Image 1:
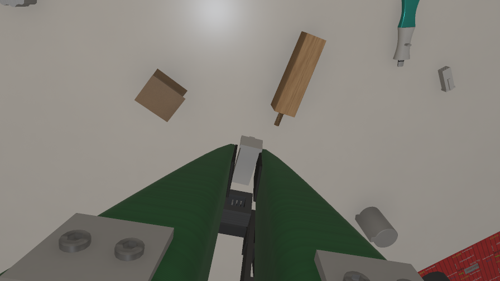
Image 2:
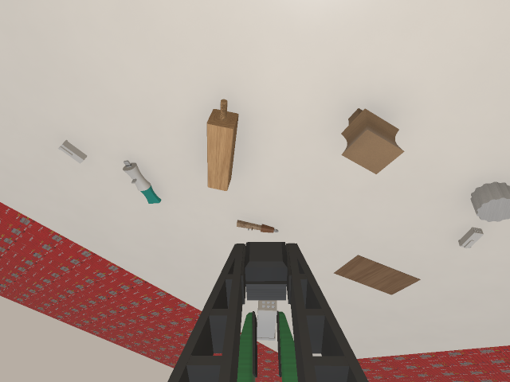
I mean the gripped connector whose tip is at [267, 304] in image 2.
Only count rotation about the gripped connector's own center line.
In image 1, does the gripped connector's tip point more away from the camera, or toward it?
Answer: Away
